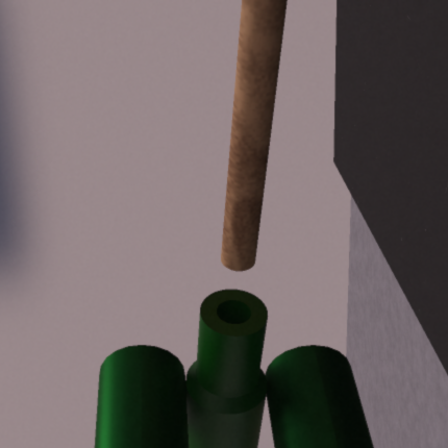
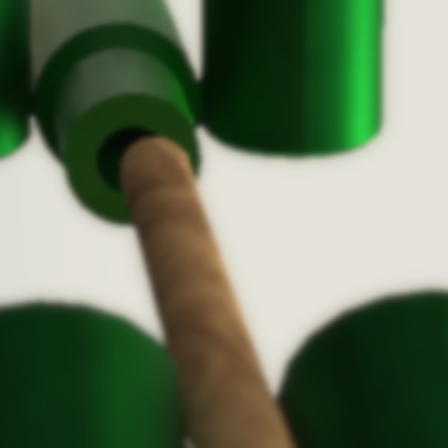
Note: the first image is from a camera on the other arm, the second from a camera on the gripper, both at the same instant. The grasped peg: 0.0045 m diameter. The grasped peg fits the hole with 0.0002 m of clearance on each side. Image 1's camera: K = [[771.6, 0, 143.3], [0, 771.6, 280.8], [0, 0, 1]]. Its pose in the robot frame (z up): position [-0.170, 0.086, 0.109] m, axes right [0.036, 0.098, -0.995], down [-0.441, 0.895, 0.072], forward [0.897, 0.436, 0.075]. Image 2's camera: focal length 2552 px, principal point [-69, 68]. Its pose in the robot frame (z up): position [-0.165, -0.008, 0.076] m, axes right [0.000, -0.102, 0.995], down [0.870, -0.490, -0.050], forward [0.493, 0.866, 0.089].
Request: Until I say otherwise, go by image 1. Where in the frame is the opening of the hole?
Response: [233, 311]
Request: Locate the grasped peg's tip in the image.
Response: [237, 261]
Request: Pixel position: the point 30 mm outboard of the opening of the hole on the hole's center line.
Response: [253, 125]
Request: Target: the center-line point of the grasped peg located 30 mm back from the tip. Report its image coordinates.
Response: [260, 40]
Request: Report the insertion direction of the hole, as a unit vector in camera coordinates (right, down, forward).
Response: [0.00, 0.74, 0.67]
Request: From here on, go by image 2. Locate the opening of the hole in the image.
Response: [132, 160]
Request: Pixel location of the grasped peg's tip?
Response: [154, 170]
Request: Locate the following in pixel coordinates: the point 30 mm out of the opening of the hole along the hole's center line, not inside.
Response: [170, 304]
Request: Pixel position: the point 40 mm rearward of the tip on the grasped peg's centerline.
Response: [223, 392]
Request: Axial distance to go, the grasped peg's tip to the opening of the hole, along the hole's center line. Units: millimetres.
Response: 11.6 mm
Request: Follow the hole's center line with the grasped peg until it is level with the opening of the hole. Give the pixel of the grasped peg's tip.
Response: [140, 122]
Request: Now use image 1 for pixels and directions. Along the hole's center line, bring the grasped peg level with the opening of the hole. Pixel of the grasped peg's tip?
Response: [231, 325]
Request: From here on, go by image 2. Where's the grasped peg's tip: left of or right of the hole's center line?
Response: right
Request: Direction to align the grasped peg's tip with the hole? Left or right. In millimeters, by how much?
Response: left, 1.2 mm
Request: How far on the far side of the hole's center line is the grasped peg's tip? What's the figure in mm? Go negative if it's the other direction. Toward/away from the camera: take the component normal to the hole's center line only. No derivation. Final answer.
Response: -2.4
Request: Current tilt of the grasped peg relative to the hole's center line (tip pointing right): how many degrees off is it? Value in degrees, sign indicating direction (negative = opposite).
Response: 0
